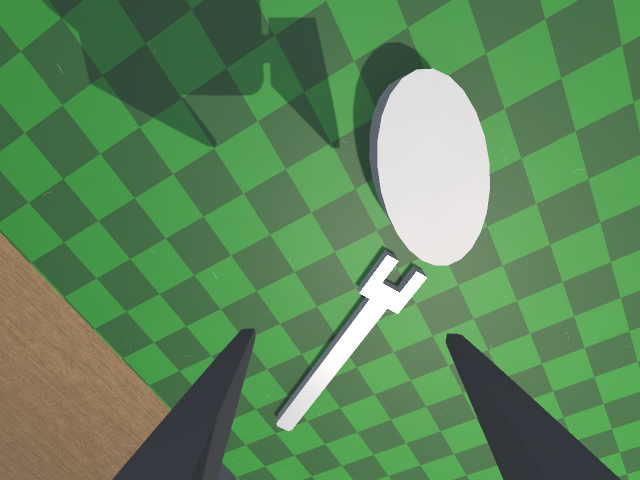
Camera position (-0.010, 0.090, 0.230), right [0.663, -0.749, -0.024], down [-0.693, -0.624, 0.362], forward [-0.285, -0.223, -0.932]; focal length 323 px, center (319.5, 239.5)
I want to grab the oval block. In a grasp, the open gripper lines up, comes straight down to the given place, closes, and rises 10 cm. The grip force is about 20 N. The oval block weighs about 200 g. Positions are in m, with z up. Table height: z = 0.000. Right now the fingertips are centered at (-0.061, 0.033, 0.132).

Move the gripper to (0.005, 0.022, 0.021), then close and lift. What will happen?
It's held firmly, and lifts cleanly.

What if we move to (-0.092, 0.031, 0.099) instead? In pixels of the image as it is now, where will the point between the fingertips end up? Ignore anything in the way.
(305, 333)

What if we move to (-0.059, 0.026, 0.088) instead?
(356, 284)

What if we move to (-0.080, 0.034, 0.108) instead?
(316, 325)

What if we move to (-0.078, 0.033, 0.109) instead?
(320, 325)
